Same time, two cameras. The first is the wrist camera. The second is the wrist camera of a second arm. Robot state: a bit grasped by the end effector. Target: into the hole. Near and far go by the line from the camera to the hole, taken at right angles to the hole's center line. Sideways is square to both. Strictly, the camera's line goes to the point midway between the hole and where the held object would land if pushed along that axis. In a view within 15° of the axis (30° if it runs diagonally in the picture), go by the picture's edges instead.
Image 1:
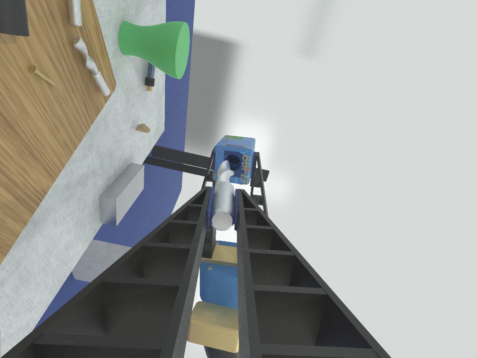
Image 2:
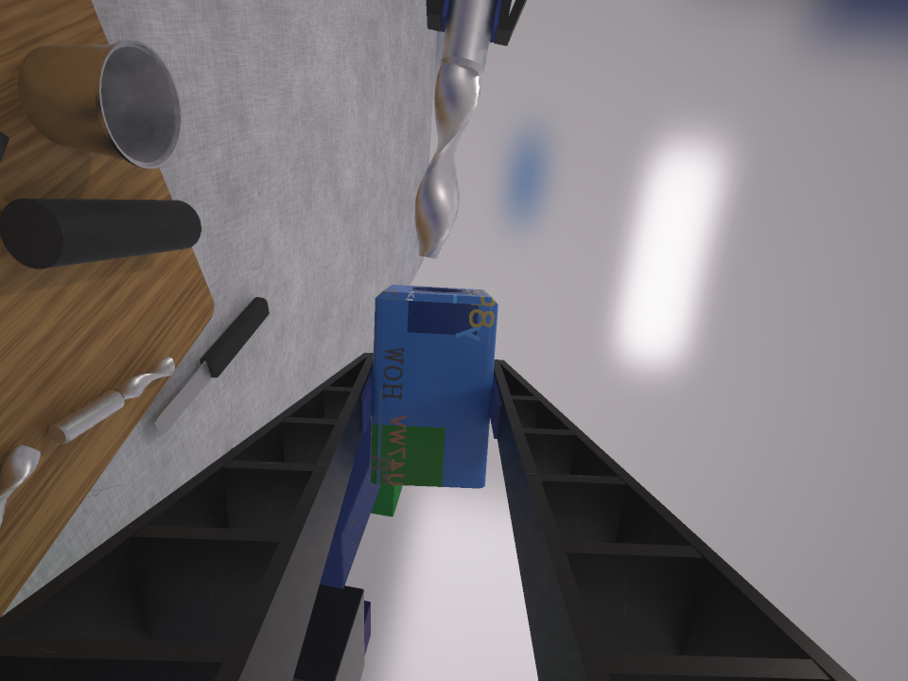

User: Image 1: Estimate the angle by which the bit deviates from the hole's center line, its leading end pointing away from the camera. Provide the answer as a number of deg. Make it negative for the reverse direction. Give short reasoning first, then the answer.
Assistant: Leading end at (226, 167)
50 mm back along its center line: (224, 191)
If it were straight, that would be at (213, 191)
The difference has a component of 4.7 px towards the camera
At about 1.56 px/mm, that's 4.7 / 1.56 = 3.0 mm
Its back end leans asin(3.0 / 50) = 3° that way, so its leading end points away from the camera
Answer: 3
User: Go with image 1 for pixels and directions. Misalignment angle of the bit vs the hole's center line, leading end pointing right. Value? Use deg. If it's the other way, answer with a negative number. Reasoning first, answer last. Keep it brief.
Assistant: Leading end at (226, 167)
50 mm back along its center line: (224, 191)
If it were straight, that would be at (213, 191)
The difference has a component of 9.7 px right
At about 1.69 px/mm, that's 9.7 / 1.69 = 5.7 mm
Its back end leans asin(5.7 / 50) = 7° that way, so its leading end points left
Answer: -7
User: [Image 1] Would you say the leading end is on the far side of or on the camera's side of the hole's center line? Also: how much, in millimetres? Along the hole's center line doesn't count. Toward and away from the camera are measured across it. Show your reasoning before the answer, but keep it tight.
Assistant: Image 1: leading end at (226, 167), hole at (231, 163)
Image 2: leading end at (427, 257), hole at (437, 289)
Let g be the gap along the axis, d the offset away from image 1's camera, and s the offset to the right in image 1
s ≈ -2.2 mm
In image 1 it looks 5.0 mm out along the axis: 0.29 g + 0.96 d + 0.02 s = 5.0
In image 2 it looks 8.6 mm out along the axis: 1.0 g - 0.07 d - 0.03 s = 8.6
Solving: g = 8.7 mm, d = 2.6 mm
Answer: Far side, 2.6 mm
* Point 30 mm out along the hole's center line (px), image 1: (226, 174)
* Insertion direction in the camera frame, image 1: [0.11, -0.32, 0.94]
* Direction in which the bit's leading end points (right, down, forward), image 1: [-0.02, -0.32, 0.95]
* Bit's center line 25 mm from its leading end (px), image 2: (444, 163)
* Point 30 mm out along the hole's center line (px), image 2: (443, 177)
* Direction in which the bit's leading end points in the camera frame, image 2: [-0.19, 0.97, 0.15]
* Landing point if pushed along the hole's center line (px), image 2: (426, 289)
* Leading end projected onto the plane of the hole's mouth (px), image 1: (227, 164)
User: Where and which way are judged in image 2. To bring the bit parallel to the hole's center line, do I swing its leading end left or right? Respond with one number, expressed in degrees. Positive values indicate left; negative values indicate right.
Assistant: -7
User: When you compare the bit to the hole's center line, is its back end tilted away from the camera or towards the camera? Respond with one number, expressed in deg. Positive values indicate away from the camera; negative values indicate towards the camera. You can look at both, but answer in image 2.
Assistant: 1
